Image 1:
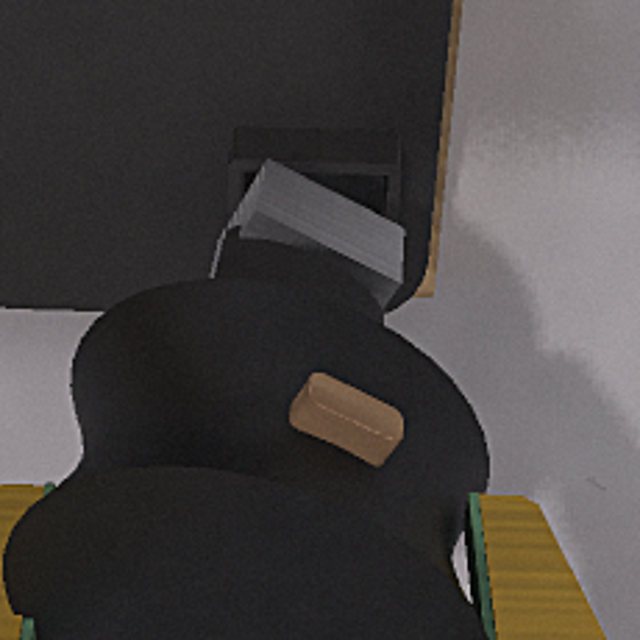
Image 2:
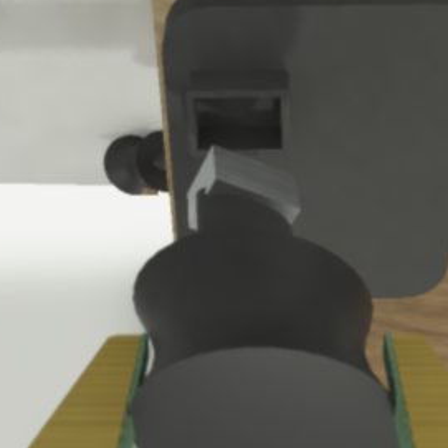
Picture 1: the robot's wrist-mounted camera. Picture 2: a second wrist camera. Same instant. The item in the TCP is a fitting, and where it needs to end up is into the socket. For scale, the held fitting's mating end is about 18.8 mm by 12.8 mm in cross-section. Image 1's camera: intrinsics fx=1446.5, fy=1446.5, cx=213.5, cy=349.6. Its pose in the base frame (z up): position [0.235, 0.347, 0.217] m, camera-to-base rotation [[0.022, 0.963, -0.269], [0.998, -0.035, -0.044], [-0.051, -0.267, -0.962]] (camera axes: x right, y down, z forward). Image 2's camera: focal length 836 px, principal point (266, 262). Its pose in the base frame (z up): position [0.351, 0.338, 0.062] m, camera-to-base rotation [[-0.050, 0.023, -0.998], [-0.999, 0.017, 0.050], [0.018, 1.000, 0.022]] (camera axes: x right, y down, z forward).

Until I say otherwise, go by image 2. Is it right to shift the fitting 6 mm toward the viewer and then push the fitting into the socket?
No. Tilt the fitting's tail end 3.7° to the left, pivoting on its leading end. Turn it 26.8° anticlockwise, as seen from its tail end. Then make that move, and guide it straight in.
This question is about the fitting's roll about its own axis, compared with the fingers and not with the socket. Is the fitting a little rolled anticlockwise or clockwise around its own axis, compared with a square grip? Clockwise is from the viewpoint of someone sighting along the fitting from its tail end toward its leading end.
Clockwise
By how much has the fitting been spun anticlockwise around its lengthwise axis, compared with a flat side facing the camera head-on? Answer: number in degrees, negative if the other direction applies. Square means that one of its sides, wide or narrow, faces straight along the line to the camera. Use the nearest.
-31.5
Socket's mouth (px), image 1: (312, 216)
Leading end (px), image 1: (311, 229)
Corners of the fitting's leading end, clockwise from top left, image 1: (269, 159), (400, 225), (350, 296), (224, 234)
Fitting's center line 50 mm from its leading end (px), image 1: (268, 502)
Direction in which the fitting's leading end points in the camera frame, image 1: [0.14, -0.58, 0.80]
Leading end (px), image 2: (240, 182)
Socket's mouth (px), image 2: (239, 124)
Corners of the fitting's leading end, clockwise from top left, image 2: (214, 145), (290, 174), (265, 216), (190, 190)
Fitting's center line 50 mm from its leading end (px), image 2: (261, 351)
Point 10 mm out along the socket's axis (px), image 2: (239, 148)
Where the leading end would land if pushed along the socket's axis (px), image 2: (240, 148)
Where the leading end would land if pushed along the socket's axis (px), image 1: (313, 175)
